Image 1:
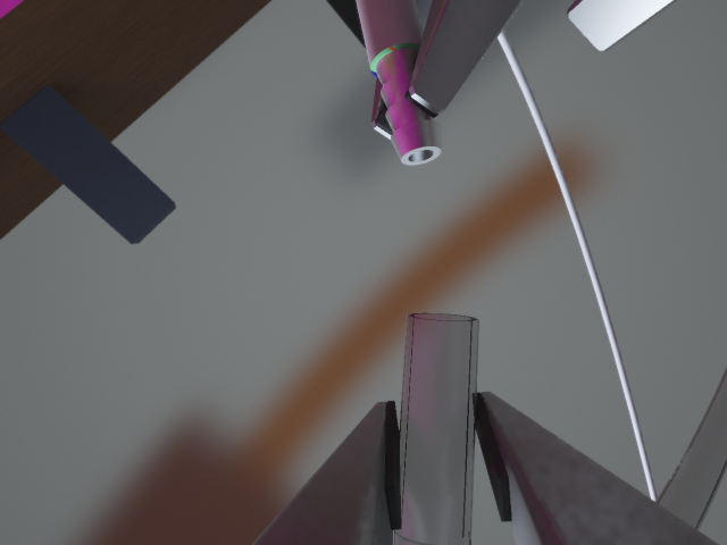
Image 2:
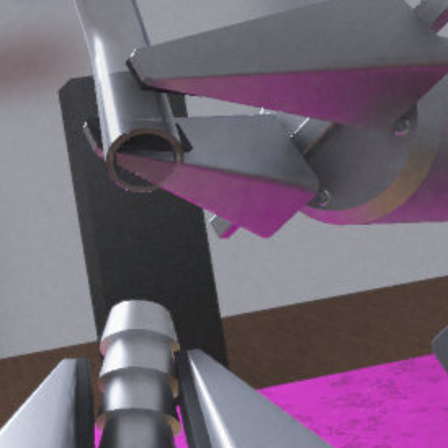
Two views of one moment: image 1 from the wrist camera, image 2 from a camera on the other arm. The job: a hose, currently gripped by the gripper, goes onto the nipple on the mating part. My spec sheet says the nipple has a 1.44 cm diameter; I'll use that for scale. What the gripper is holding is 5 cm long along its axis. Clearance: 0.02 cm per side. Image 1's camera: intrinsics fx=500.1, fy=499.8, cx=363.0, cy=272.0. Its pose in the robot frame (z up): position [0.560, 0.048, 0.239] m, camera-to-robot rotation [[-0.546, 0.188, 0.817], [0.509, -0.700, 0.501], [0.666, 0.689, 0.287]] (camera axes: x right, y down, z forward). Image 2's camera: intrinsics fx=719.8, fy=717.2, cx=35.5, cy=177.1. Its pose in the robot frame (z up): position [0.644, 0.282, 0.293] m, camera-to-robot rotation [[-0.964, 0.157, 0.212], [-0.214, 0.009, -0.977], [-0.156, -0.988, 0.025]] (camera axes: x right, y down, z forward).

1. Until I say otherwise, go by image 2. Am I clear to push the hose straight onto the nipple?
Not yet. Tilt the hose's tail end 7 degrees right and 14 degrees toward the camera, pivoting on its leading end. Move the hose 4.7 mm toward the camera. Then guide it straight on.
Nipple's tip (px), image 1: [421, 156]
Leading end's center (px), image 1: [442, 317]
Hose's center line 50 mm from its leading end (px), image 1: [432, 529]
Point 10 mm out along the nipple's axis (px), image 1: [428, 189]
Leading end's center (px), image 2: [144, 160]
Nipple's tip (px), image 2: [140, 316]
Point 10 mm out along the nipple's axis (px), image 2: [141, 272]
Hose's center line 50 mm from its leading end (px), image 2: [124, 68]
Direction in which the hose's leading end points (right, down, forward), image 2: [-0.01, 0.56, -0.83]
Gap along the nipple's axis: 44.8 mm
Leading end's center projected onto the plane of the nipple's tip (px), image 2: [141, 329]
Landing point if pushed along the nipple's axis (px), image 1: [406, 155]

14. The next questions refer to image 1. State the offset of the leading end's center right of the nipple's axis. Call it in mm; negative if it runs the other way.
-3.7

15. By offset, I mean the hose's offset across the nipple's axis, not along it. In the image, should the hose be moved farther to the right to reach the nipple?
Yes

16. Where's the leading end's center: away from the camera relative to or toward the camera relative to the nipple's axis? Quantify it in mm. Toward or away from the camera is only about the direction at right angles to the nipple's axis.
Toward, 2.9 mm

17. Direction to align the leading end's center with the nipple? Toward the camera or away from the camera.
Away

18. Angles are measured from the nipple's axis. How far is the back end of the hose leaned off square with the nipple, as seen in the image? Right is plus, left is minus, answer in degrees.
-15°

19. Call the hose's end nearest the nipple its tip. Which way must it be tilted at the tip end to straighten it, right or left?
left
